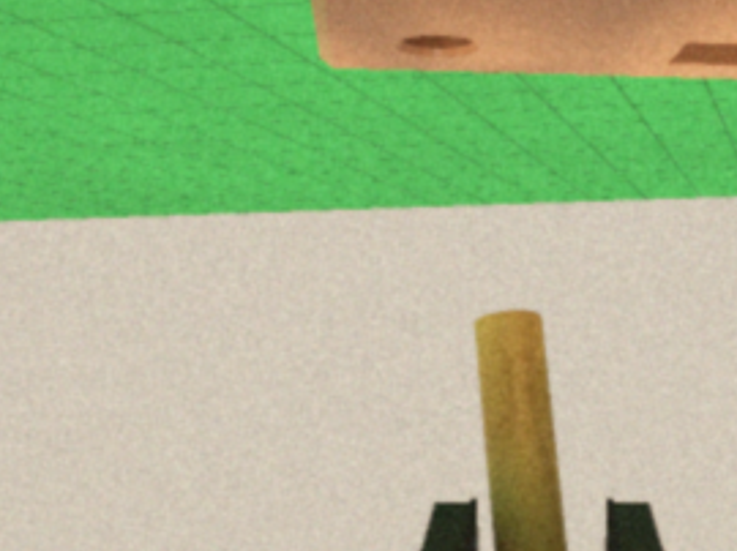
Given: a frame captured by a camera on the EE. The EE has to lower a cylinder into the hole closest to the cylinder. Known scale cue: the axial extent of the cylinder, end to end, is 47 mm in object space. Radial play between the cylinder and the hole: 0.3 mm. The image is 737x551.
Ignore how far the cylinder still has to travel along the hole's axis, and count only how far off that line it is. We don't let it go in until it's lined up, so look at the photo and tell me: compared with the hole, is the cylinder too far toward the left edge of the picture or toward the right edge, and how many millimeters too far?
Toward the right edge, 9 mm
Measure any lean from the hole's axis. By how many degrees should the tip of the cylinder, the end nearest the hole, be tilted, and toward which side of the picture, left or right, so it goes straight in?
5° to the right
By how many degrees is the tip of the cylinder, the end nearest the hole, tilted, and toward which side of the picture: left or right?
5° to the left
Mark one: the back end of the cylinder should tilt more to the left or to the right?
left
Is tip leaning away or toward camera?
away
